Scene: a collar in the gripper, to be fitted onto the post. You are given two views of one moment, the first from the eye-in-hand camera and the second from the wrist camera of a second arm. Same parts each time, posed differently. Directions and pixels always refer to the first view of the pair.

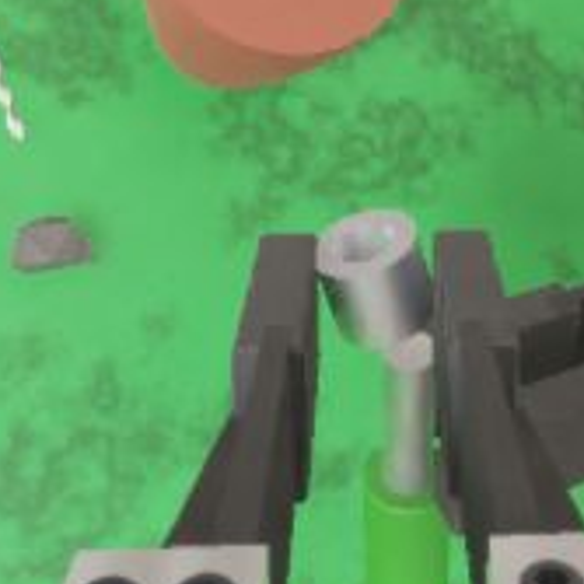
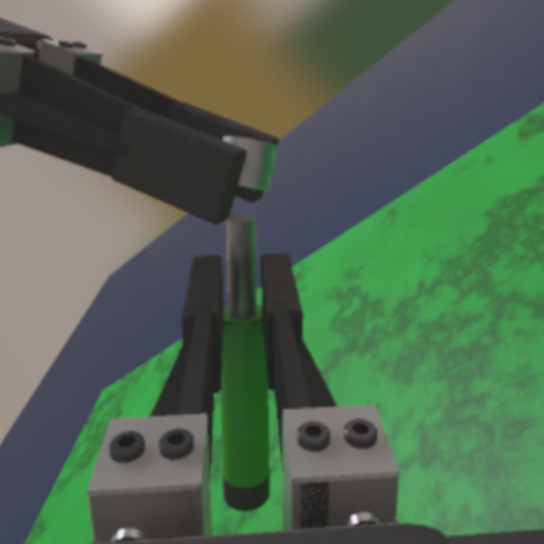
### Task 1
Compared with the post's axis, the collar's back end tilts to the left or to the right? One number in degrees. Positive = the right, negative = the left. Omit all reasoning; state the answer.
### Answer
-15

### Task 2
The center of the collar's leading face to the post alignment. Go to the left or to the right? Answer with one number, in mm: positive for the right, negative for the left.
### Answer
4

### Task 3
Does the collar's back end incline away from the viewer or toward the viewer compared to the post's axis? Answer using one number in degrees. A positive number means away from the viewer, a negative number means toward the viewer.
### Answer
5
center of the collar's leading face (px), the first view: (387, 313)
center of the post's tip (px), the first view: (409, 350)
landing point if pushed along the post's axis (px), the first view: (387, 354)
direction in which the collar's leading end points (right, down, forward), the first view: [0.23, 0.84, 0.48]

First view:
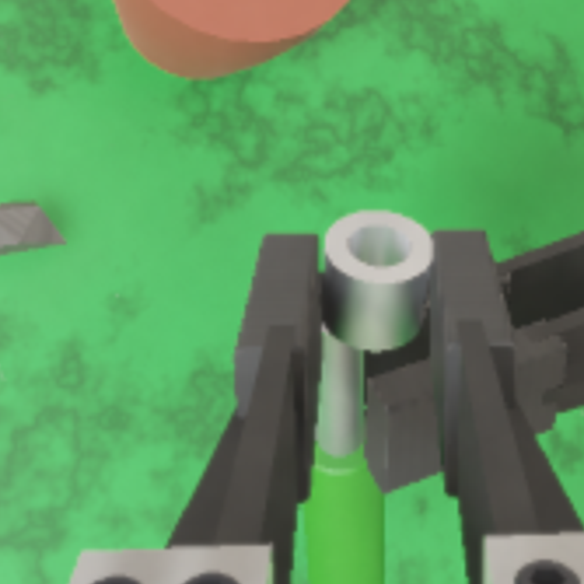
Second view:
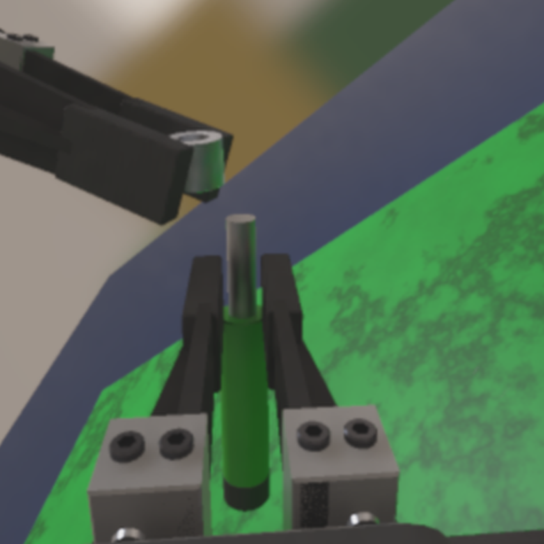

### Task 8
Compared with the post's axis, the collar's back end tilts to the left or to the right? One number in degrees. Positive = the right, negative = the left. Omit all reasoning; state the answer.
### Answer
5

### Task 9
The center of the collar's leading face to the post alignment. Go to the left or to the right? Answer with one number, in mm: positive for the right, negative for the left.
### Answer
-6
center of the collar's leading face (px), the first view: (371, 313)
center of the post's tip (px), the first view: (336, 315)
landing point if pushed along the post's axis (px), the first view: (372, 362)
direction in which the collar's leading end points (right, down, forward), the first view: [-0.12, 0.83, 0.55]

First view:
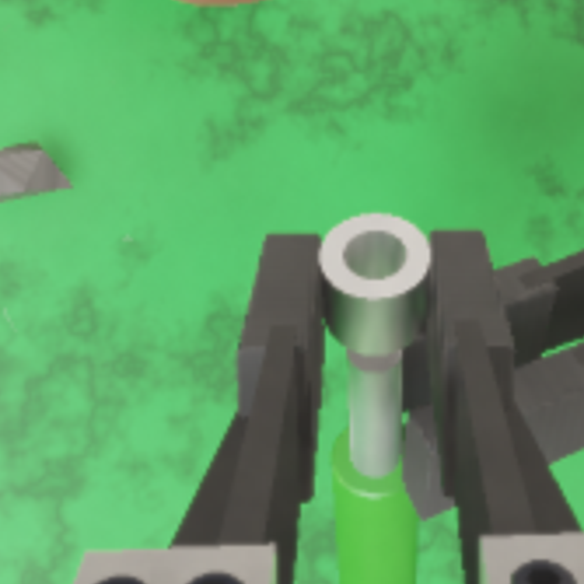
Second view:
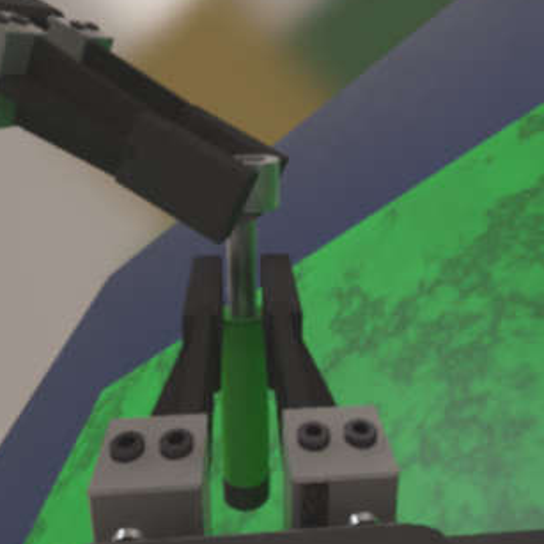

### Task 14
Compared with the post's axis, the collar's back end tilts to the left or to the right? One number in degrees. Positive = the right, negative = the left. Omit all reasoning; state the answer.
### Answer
0

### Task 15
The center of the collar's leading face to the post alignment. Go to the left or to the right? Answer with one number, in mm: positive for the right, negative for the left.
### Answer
0

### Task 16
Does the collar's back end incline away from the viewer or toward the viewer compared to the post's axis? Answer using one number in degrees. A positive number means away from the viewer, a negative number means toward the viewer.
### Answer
0
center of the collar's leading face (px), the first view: (375, 312)
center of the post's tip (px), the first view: (374, 349)
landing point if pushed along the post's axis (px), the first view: (376, 329)
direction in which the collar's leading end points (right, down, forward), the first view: [-0.03, 0.74, 0.67]

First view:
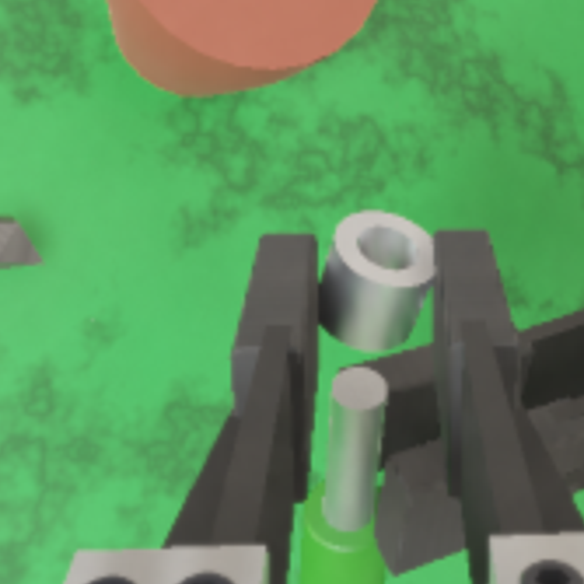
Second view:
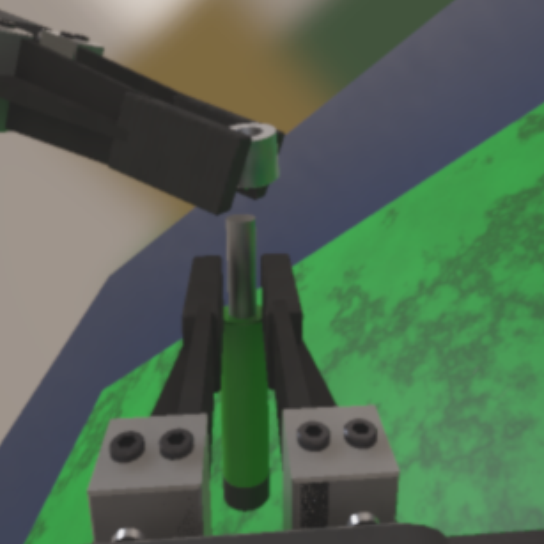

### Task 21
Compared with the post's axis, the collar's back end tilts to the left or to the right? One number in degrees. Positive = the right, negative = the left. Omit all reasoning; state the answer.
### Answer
11

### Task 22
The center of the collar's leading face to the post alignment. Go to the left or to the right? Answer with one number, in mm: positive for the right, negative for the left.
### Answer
0

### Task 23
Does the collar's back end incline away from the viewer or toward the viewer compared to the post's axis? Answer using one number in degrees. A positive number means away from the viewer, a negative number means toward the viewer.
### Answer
1
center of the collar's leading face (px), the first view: (363, 313)
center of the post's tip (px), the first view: (359, 388)
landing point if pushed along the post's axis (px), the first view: (358, 370)
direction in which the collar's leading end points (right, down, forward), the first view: [-0.30, 0.80, 0.53]
